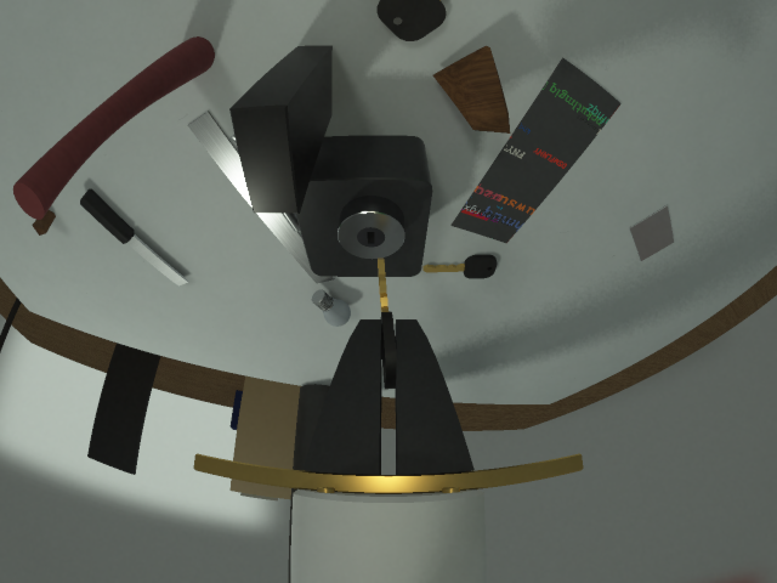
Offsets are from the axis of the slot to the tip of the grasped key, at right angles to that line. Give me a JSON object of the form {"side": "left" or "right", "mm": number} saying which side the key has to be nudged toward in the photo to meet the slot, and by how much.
{"side": "left", "mm": 4.7}

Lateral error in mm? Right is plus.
4.7 mm

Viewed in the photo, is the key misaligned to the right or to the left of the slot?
Right

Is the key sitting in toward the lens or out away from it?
out

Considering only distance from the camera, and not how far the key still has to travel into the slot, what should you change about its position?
Move it closer to the camera

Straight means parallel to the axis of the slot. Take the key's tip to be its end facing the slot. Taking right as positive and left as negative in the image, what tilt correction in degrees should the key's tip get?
4°

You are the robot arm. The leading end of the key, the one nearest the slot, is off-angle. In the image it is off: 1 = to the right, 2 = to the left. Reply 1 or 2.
2
